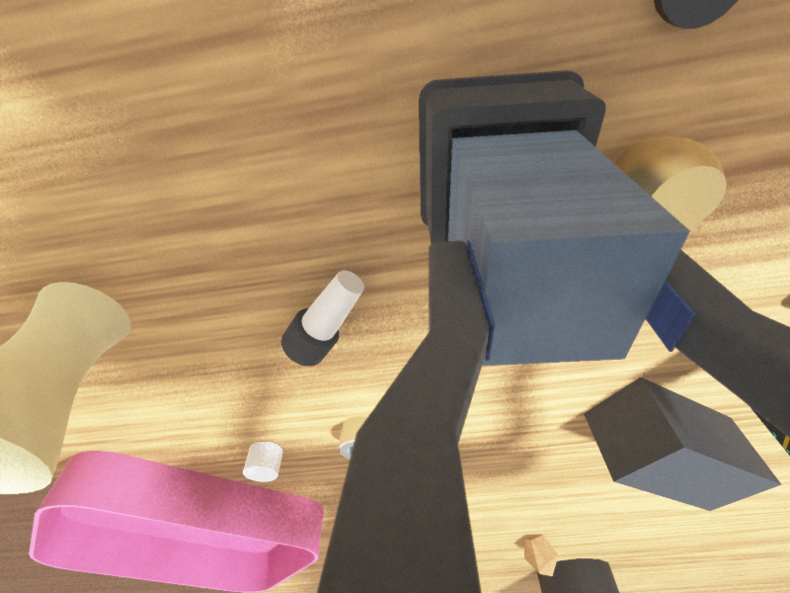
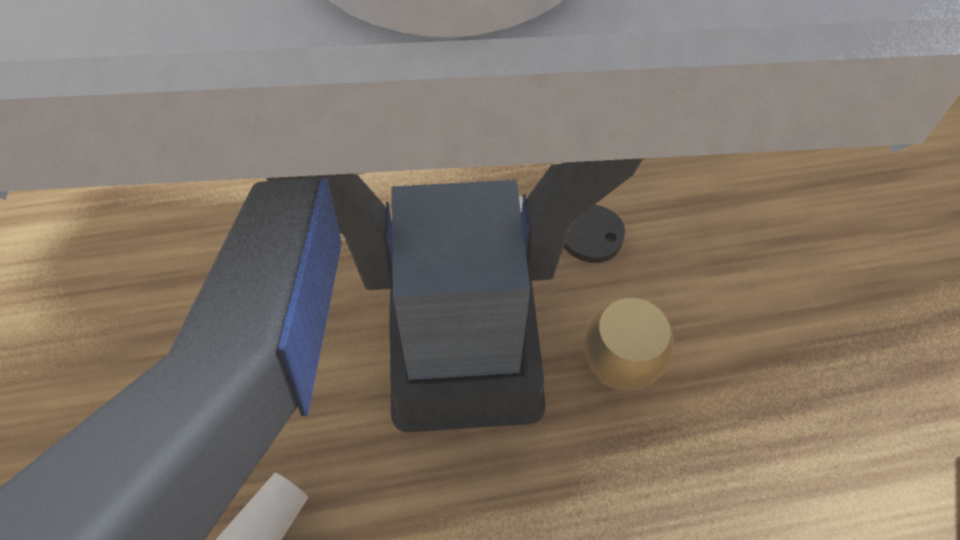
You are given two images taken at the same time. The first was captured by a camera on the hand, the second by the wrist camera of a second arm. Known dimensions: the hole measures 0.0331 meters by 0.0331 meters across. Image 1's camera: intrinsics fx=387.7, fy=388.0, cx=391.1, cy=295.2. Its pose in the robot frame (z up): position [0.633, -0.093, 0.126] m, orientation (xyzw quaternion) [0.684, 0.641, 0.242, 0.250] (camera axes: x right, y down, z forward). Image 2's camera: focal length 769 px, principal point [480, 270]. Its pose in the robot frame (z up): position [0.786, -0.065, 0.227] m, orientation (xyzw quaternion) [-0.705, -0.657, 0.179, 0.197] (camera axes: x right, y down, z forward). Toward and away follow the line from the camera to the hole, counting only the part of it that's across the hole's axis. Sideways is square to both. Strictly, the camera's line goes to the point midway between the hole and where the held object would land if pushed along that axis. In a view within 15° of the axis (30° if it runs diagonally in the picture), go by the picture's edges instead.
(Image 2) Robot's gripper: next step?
Move the grasped component 0.9 mm right and 0.8 mm farther from the camera. Then push it straight in.
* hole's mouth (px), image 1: [508, 186]
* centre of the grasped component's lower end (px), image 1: [506, 191]
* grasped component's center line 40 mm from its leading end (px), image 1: [551, 279]
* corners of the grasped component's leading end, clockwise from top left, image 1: [452, 138], [576, 130], [550, 236], [448, 242]
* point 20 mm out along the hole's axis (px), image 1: [527, 221]
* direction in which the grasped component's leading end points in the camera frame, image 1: [-0.01, -0.65, 0.76]
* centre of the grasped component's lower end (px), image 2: [460, 326]
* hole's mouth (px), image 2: [464, 326]
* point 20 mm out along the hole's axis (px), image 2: [463, 294]
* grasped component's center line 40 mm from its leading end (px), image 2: [458, 255]
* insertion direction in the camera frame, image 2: [-0.01, 0.51, 0.86]
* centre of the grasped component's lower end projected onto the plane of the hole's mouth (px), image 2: [461, 329]
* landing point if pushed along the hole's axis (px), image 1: [504, 189]
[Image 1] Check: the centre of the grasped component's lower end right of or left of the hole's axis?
left
